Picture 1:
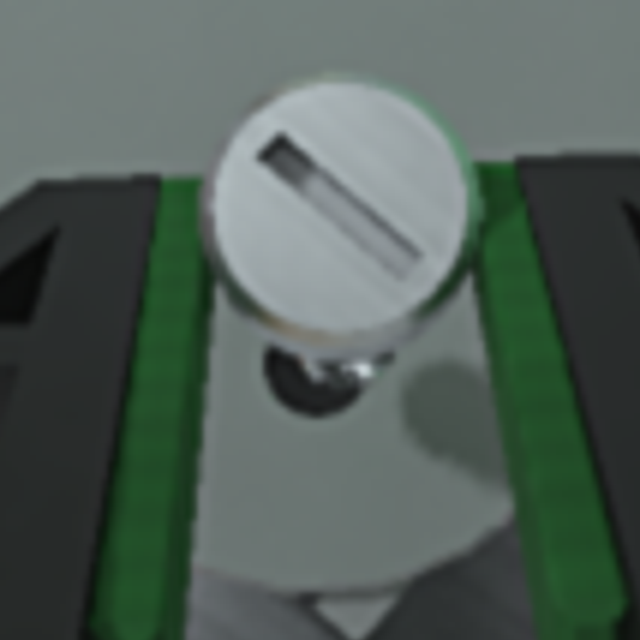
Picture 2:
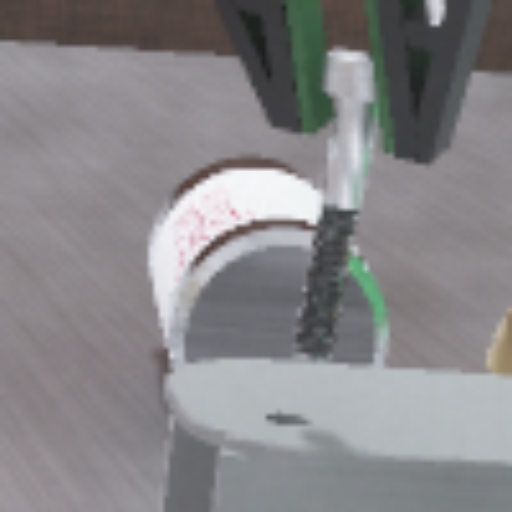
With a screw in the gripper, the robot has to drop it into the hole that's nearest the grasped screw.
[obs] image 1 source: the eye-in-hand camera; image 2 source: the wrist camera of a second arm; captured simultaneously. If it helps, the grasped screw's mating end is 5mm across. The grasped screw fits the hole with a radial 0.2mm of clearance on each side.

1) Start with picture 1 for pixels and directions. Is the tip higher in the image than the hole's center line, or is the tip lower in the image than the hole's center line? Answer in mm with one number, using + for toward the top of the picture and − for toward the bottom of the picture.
0.8
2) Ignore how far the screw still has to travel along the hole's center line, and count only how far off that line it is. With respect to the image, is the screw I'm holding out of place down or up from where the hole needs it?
up
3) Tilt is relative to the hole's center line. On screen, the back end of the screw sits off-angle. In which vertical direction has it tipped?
Up
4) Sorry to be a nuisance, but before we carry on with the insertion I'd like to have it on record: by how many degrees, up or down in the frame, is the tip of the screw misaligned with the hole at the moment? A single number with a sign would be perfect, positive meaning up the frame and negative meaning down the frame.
-4°
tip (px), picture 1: (346, 337)
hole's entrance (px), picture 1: (316, 364)
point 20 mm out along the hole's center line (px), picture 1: (301, 339)
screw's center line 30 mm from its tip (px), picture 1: (341, 228)
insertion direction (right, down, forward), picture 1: [0.04, 0.24, 0.97]
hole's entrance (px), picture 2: (287, 419)
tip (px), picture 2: (311, 356)
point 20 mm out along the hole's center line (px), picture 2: (310, 253)
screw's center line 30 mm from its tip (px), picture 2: (360, 96)
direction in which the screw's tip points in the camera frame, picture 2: [-0.14, 0.91, 0.40]
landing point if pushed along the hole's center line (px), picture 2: (302, 422)
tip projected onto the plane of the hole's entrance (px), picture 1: (349, 347)
